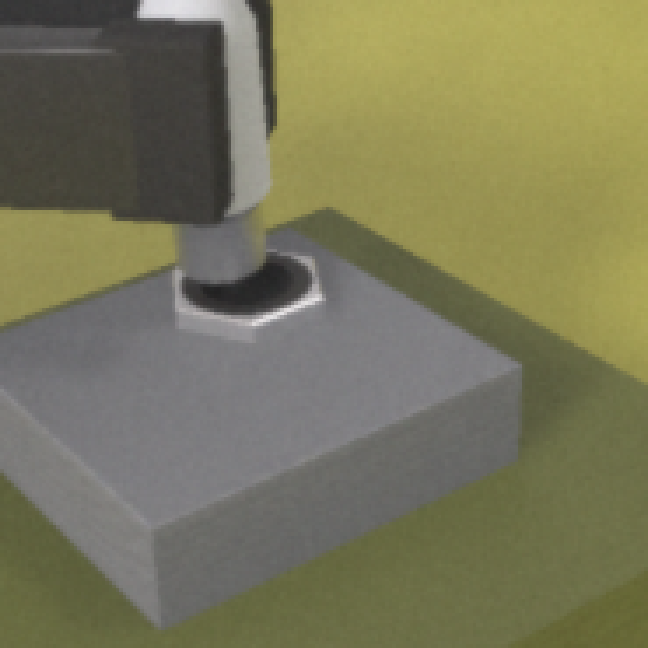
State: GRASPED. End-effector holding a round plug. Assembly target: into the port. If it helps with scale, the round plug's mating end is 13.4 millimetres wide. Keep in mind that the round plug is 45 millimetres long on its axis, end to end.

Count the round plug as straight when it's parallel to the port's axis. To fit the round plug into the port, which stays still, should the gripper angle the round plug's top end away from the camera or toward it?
Angle the top end 6 degrees away from the camera.
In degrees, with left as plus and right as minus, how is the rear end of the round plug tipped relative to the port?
+2°
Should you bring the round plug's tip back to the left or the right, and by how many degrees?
The left, 2°
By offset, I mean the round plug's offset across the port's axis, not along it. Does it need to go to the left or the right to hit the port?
right
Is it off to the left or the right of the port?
left
